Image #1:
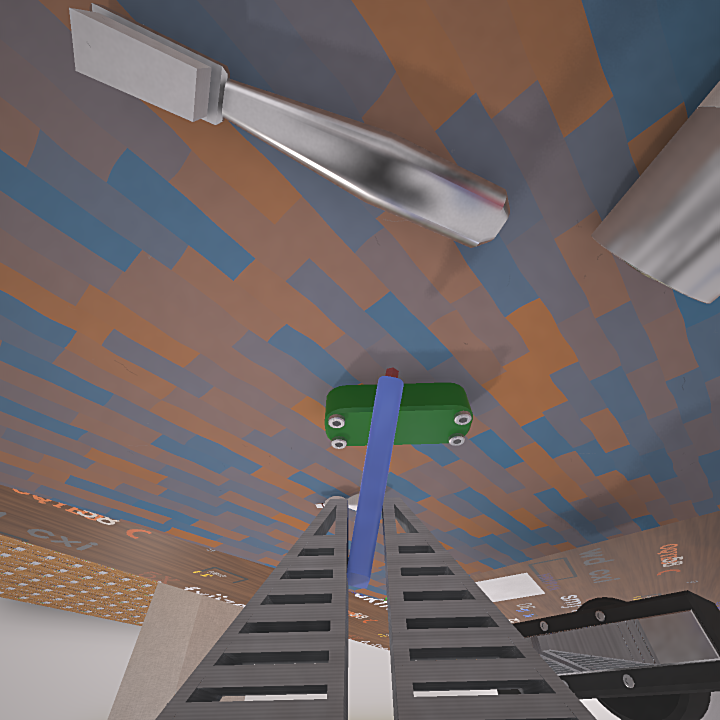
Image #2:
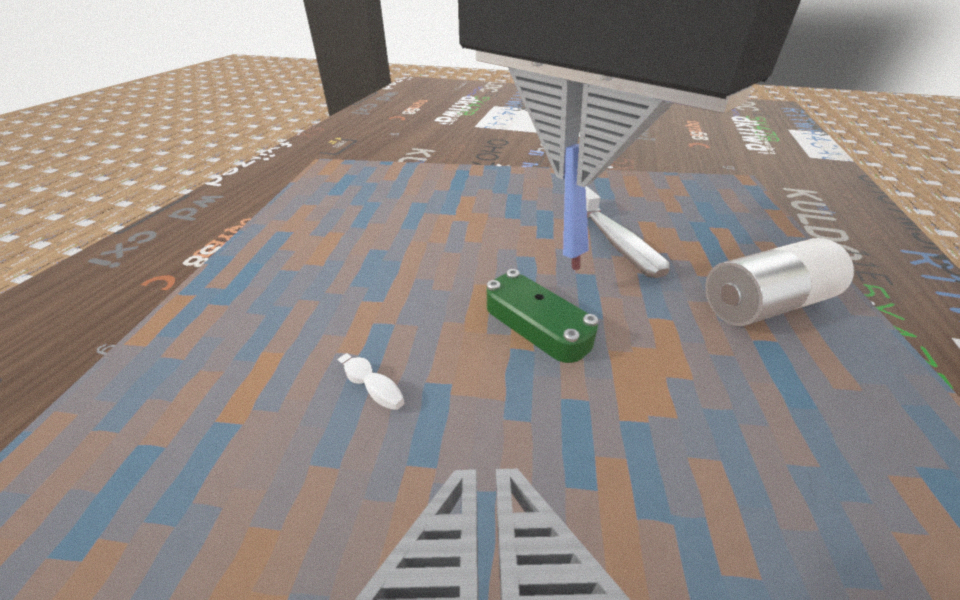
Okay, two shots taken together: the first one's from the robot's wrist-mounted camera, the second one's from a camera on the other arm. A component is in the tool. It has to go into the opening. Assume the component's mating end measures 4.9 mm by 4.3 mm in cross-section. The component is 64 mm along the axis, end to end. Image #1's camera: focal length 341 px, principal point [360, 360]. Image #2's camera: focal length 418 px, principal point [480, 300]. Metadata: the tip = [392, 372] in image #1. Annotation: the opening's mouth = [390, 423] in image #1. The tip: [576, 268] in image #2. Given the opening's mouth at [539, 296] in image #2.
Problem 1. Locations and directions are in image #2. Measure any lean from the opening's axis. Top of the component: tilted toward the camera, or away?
Away
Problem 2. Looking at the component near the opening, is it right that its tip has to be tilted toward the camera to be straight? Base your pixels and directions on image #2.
No
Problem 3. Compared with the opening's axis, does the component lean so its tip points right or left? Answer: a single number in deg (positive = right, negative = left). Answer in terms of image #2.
9
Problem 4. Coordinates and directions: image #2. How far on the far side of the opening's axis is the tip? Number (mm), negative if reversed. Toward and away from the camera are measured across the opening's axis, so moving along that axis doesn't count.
26
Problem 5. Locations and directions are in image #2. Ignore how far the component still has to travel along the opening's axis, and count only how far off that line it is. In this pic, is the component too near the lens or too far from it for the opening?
Too far
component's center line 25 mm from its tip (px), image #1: [382, 429]
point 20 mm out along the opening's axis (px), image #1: [395, 467]
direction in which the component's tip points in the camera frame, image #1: [0.18, -0.64, 0.74]
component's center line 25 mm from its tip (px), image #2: [575, 225]
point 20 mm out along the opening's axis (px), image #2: [542, 264]
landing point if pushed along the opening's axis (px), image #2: [575, 271]
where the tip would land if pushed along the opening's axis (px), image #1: [391, 368]
